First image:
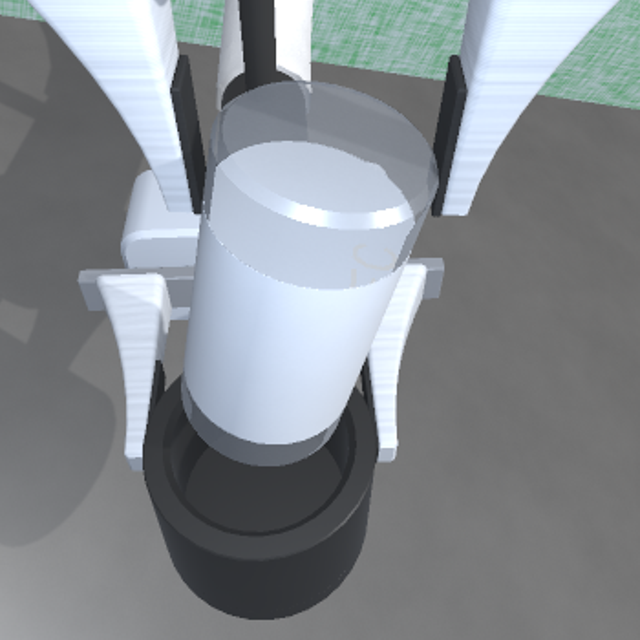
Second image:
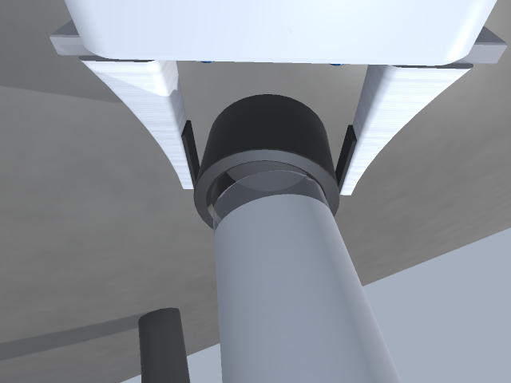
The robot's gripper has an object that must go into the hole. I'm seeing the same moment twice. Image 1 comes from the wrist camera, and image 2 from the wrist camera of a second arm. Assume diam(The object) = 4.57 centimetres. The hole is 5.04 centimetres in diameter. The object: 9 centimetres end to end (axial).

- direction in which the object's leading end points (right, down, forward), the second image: [-0.14, -0.73, 0.67]
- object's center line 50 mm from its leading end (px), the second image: (297, 336)
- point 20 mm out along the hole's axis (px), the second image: (264, 243)
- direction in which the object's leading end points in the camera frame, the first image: [-0.17, 0.73, 0.66]
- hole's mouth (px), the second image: (265, 206)
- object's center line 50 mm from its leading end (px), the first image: (293, 275)
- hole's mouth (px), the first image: (259, 436)
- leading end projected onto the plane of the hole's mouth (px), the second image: (268, 193)

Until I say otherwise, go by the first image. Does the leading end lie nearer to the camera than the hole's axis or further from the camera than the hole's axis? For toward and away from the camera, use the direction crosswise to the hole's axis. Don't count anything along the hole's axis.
further
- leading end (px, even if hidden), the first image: (262, 392)

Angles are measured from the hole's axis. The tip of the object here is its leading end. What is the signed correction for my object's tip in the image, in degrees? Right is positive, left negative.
11°

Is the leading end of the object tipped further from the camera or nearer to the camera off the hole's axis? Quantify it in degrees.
further, 2°

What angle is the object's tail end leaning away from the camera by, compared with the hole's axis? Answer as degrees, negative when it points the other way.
-2
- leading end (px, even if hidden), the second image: (268, 207)
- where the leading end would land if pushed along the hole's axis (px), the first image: (263, 408)
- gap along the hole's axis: 8.4 mm
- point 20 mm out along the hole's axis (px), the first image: (255, 396)
